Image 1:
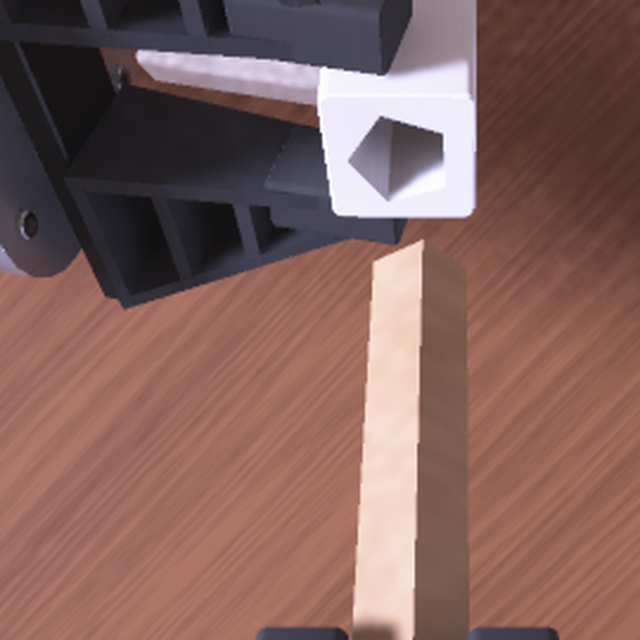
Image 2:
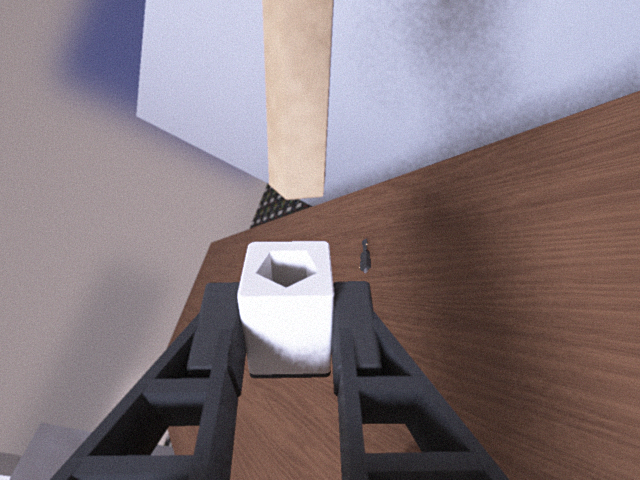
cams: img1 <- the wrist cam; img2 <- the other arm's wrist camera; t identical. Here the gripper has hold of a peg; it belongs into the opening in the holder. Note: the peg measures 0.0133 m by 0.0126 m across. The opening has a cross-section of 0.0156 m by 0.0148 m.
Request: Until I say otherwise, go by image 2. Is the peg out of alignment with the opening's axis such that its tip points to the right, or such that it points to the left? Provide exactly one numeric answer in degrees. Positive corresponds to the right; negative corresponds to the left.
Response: -2
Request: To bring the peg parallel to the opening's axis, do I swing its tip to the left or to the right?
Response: Right
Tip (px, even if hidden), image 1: x=419, y=273
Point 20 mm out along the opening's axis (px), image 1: x=395, y=255
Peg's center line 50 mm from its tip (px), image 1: x=411, y=589
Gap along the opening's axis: 20.0 mm
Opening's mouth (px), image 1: x=400, y=161
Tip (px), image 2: x=299, y=188
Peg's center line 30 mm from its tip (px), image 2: x=300, y=41
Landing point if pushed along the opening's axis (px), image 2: x=301, y=258
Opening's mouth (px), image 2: x=287, y=266
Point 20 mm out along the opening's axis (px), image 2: x=283, y=195
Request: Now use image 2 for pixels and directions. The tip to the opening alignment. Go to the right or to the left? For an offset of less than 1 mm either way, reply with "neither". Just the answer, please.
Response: Left
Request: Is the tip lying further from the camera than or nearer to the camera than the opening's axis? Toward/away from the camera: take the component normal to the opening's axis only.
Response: Further
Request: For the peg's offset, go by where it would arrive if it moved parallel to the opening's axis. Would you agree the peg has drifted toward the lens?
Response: No
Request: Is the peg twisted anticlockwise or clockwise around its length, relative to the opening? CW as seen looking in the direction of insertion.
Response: Clockwise
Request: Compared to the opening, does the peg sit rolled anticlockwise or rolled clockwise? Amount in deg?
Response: Clockwise, 24°
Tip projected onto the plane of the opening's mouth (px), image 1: x=423, y=179
